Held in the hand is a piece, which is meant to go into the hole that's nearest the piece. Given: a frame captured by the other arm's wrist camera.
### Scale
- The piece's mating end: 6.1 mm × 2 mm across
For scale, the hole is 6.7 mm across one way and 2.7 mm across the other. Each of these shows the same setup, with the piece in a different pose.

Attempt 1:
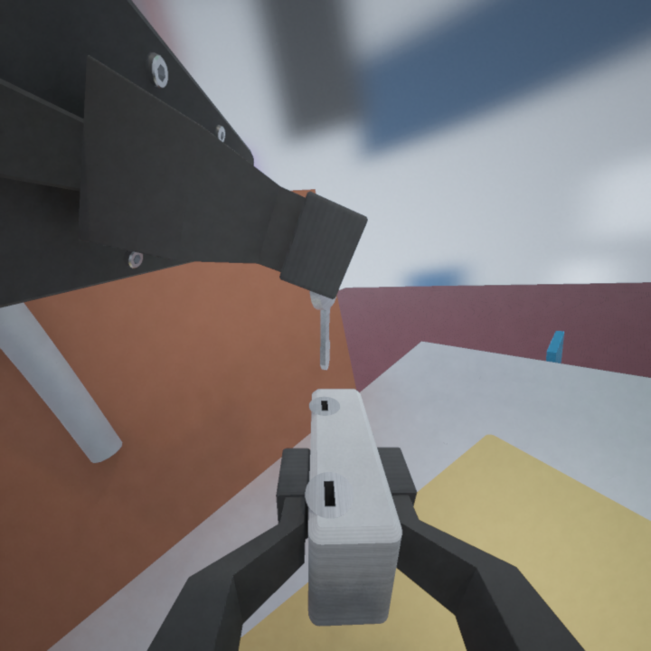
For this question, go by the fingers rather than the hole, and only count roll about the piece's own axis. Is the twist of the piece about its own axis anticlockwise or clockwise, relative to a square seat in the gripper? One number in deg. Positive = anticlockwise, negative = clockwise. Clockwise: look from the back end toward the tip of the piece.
-18.7
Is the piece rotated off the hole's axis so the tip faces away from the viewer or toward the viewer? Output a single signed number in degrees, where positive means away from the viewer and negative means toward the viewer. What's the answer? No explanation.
2.3
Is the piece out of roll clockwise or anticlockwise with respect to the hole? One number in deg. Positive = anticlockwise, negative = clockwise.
-18.8

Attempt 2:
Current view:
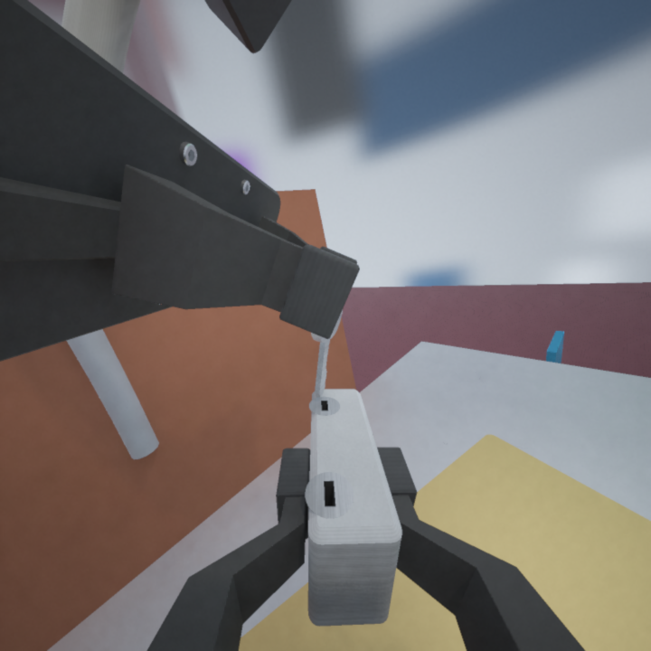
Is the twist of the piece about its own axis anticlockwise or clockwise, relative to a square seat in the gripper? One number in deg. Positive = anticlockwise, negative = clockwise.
-15.0
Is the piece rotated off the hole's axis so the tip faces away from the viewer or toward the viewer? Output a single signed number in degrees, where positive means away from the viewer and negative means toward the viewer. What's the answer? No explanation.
-0.2
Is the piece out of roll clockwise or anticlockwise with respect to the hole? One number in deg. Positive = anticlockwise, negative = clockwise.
-23.1

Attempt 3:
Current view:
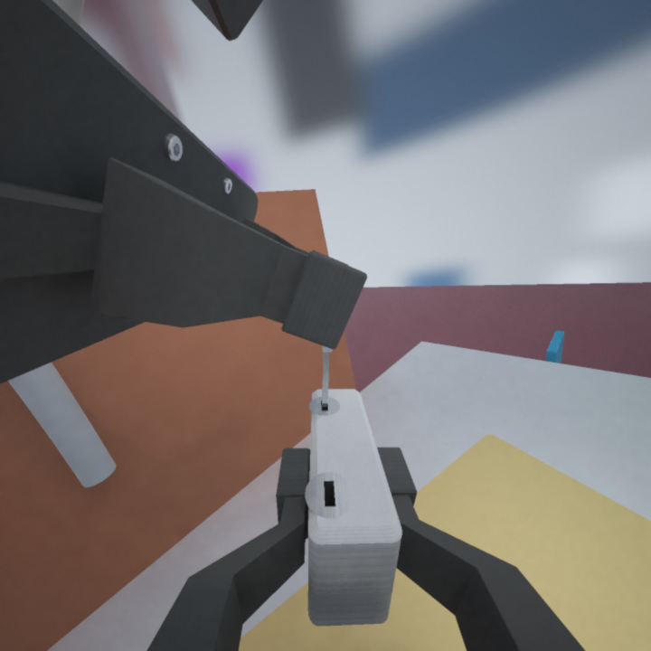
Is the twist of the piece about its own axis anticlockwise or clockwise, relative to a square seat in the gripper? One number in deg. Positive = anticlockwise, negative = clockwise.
0.0
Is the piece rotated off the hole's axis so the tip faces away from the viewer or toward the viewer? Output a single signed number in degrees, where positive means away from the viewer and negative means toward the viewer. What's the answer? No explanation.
0.0
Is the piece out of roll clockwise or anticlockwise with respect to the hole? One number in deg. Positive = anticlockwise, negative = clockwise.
0.0

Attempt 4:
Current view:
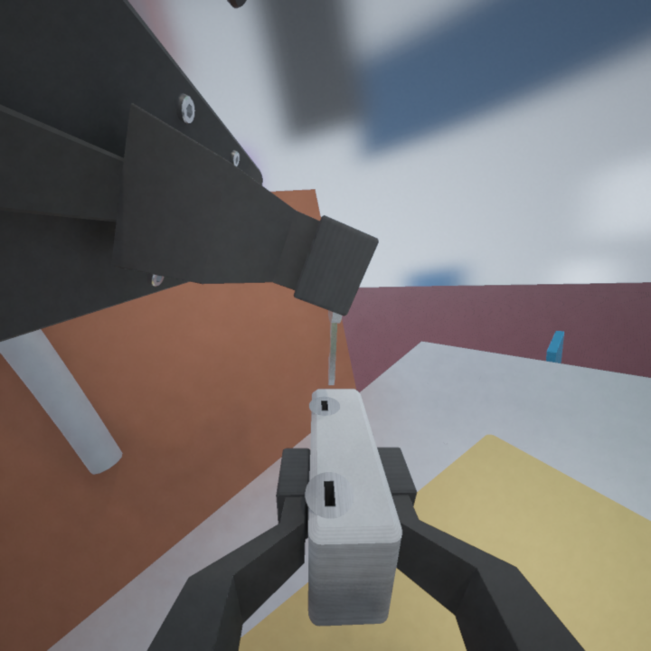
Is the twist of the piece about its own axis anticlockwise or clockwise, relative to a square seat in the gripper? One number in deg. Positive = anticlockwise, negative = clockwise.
1.2
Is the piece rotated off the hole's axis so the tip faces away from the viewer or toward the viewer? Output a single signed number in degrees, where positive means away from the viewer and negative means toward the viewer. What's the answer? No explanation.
-5.2
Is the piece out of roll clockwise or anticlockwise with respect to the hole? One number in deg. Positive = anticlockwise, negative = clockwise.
1.3

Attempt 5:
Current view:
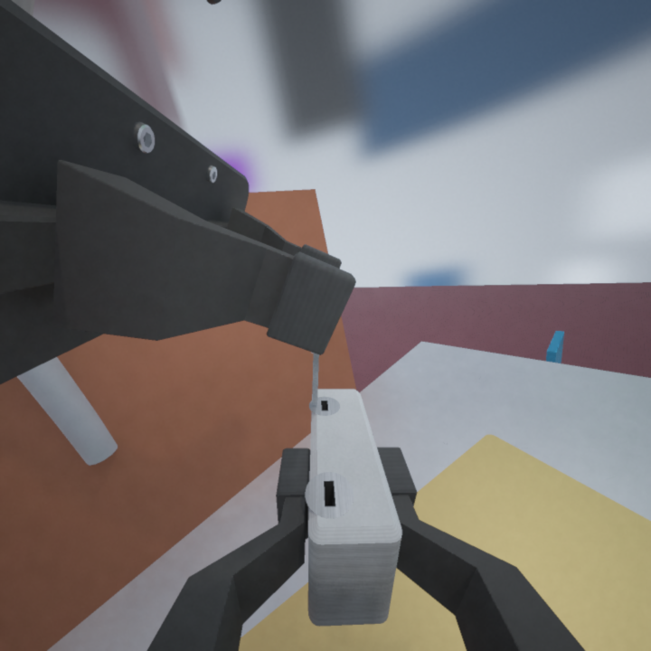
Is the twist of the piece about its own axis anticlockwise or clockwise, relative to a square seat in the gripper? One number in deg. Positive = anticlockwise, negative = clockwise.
0.0
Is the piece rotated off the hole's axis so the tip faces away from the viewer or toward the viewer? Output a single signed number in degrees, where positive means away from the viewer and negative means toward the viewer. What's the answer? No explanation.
4.0
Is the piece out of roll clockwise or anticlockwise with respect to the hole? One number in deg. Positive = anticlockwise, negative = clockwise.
0.0

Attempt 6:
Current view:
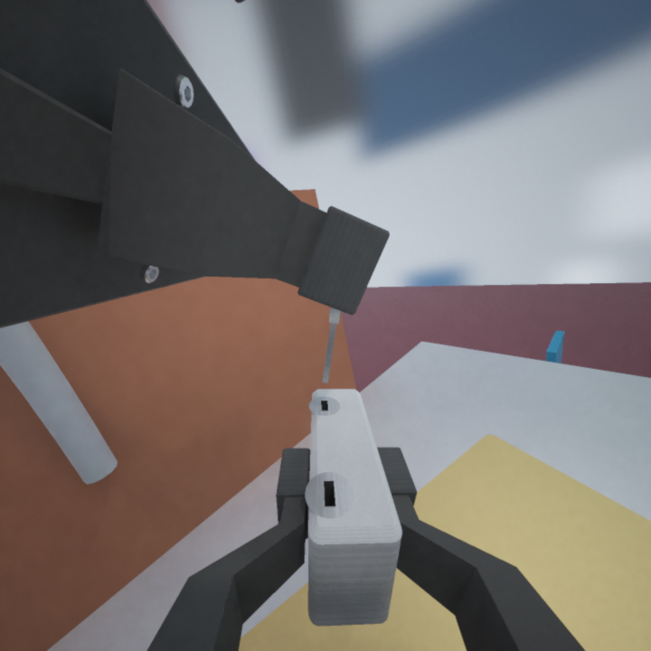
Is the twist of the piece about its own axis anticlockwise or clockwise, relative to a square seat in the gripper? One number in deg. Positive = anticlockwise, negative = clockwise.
-6.6
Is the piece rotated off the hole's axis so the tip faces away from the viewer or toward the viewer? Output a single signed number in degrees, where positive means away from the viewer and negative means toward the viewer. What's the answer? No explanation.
1.1
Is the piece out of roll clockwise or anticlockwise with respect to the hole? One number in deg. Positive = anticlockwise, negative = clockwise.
-6.6

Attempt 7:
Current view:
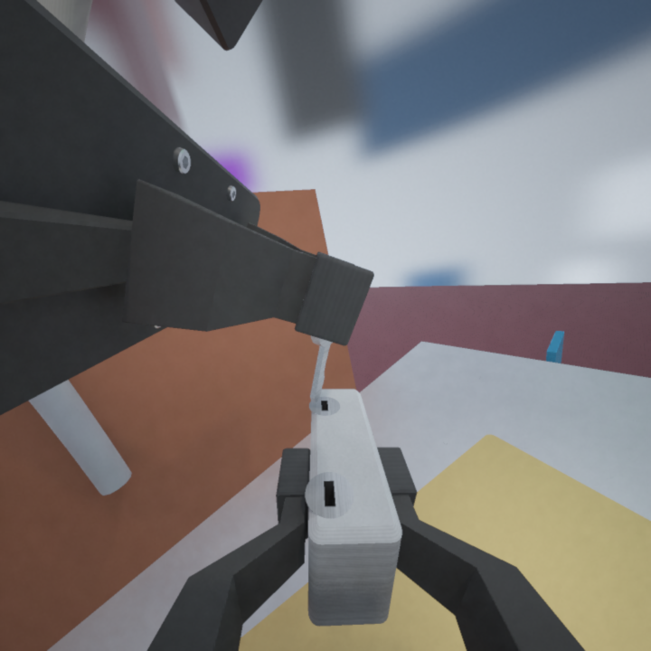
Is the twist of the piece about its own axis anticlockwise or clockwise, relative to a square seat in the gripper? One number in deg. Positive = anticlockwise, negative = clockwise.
-27.0
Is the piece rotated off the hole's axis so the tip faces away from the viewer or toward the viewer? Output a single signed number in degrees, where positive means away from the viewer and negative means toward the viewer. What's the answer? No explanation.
-1.2
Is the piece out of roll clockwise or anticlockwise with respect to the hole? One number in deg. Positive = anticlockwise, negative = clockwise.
-26.9

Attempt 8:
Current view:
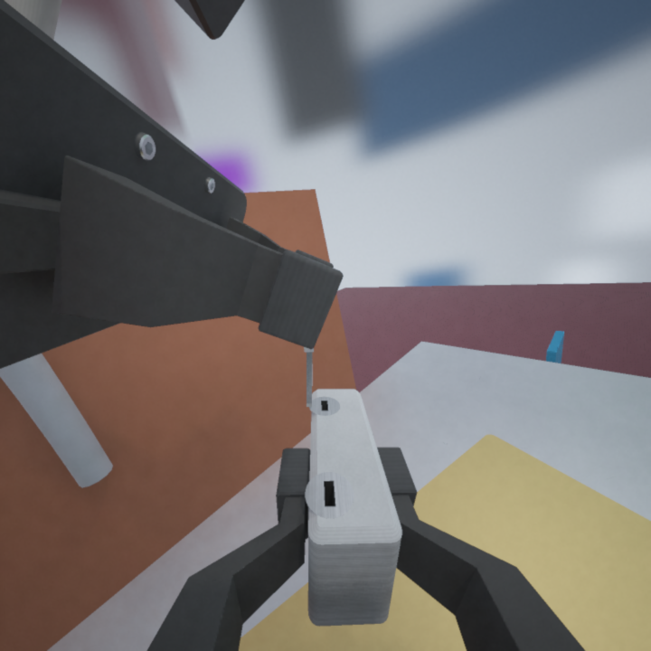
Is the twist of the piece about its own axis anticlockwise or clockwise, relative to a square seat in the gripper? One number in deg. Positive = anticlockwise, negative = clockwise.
0.0
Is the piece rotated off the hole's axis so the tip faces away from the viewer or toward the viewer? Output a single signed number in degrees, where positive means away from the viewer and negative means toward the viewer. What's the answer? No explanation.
0.0
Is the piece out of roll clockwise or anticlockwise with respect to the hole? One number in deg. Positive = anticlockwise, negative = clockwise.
0.0
